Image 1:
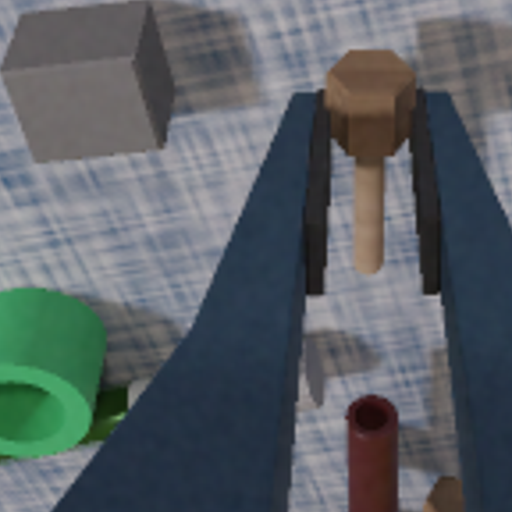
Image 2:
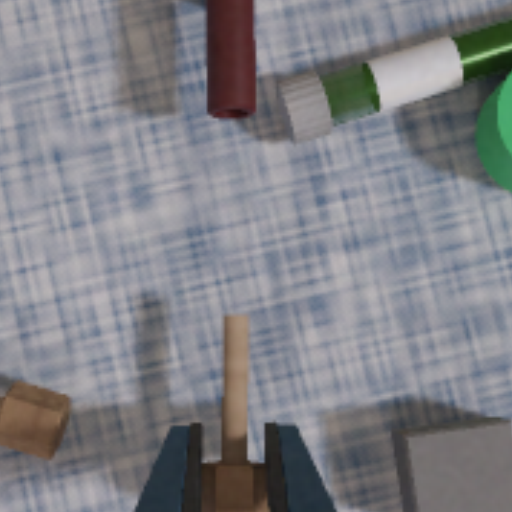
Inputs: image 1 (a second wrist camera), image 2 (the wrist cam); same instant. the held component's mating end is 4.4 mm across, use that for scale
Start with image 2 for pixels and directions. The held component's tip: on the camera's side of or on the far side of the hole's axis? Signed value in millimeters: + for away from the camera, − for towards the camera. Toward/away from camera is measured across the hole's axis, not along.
0.5
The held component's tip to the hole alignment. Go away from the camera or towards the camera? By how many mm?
towards, 0.5 mm
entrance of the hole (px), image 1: (371, 415)
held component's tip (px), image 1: (368, 263)
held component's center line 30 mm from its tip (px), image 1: (370, 104)
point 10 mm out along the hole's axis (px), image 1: (371, 375)
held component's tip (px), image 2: (235, 315)
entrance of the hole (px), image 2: (231, 113)
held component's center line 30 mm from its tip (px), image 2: (234, 493)
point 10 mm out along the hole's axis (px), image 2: (232, 171)
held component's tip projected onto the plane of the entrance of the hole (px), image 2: (232, 114)
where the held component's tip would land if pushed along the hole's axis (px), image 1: (371, 412)
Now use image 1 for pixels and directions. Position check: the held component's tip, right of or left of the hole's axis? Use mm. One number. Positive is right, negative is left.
-0.1
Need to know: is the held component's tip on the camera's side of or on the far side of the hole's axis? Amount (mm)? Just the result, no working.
far side, 0.5 mm
